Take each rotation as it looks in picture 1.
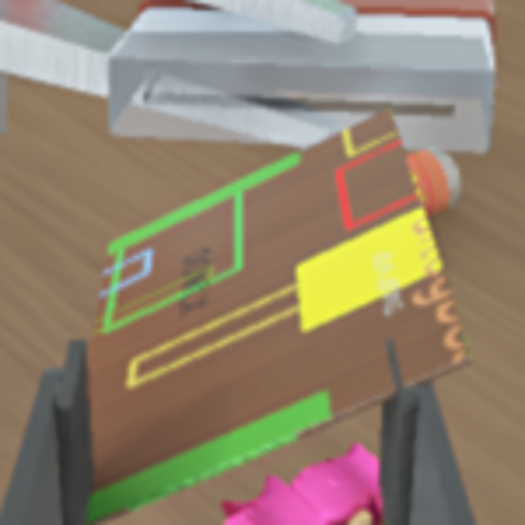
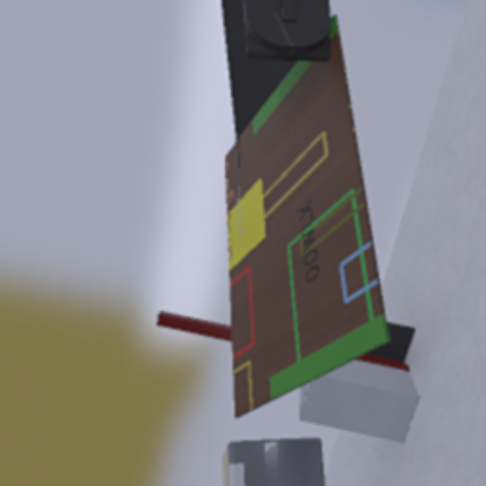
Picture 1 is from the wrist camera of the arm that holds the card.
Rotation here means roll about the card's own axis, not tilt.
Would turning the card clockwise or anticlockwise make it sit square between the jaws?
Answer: Clockwise
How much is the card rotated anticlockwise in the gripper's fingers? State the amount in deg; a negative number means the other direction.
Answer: 27.6
